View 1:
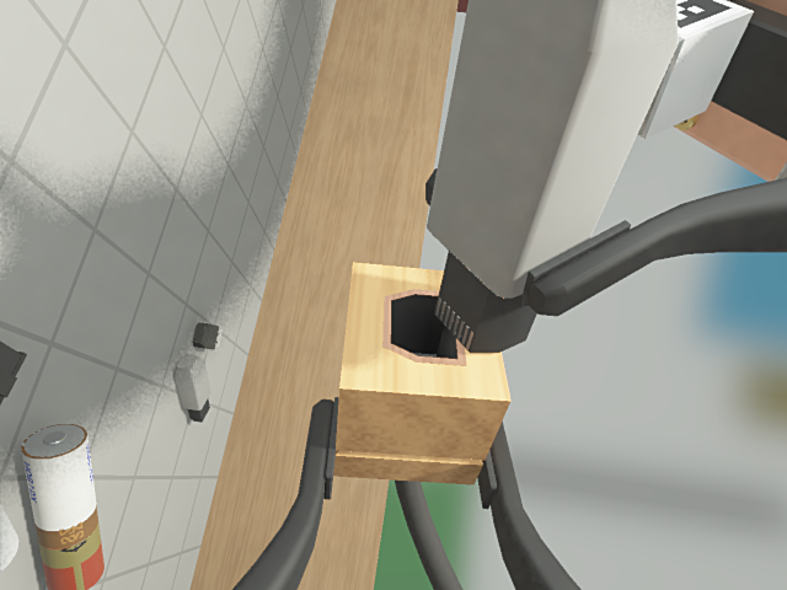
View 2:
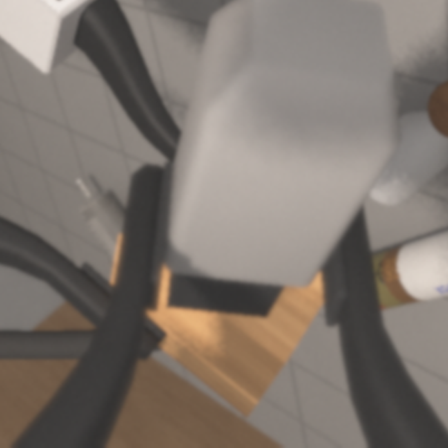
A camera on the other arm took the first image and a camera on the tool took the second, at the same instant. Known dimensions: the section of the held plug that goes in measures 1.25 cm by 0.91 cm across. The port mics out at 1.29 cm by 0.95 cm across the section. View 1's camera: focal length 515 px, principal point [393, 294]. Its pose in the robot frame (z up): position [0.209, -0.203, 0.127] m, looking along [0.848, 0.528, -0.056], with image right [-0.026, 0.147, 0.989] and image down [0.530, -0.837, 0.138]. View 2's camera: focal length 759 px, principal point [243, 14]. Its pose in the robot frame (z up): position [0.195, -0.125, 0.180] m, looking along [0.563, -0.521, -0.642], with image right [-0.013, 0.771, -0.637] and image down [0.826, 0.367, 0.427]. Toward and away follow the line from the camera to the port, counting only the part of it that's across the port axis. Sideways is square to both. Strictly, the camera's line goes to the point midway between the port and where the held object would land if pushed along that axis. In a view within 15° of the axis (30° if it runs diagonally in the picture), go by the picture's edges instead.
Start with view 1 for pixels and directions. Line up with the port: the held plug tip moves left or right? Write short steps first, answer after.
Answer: Leading end at [475, 324], port at [422, 323]
Gap along the axis ≈ 0.4 mm
Pushed straight in, it lands at [474, 325]
Its miss has a component of 50.5 px right
Scale that way ≈ 6.75 px/mm
Offset = 50.5 / 6.75 = 7.5 mm
Answer: Left

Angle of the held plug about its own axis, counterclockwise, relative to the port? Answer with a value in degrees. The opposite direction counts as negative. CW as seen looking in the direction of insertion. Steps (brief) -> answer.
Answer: Across its leading end, its midline runs from [450, 298] to [502, 352]
Matched to the port, that would run from [470, 296] to [479, 355]
So it's rolled about 33° counterclockwise
Answer: 33

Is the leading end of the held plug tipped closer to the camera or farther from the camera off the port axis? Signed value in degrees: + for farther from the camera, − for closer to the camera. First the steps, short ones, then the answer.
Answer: Leading end at [475, 324]
30 mm back along its center line: [533, 134]
If it were straight, that would be at [533, 134]
The difference has a component of 0.0 px closer to the camera
At about 3.66 px/mm, that's 0.0 / 3.66 = 0.0 mm
Its back end leans asin(0.0 / 30) = 0° that way
Answer: 0

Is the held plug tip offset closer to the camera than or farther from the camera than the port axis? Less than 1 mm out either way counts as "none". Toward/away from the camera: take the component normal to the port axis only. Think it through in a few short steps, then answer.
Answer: View 1: leading end at [475, 324], port at [422, 323]
View 2: leading end at [218, 277], port at [248, 232]
Let g be the gap along the axis, d the offset away from view 1's camera, and s the offset to the right in view 1
s ≈ 7.5 mm
In view 1 it looks 1.6 mm out along the axis: 0.71 g + 0.7 d - 0.05 s = 1.6
In view 2 it looks -1.2 mm across the axis (right is positive): 0.89 d - 0.45 s = -1.2
Solving: g = 0.4 mm, d = 2.4 mm
Answer: Farther

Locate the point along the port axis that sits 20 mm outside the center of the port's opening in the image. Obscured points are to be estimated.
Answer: [447, 209]

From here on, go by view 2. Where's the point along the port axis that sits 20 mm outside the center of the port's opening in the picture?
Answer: [283, 151]

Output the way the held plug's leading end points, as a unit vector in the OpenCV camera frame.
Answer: [-0.20, 0.67, 0.71]

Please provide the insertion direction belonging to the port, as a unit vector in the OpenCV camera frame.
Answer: [-0.20, 0.67, 0.71]

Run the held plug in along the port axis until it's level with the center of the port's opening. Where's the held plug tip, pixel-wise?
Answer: [217, 279]
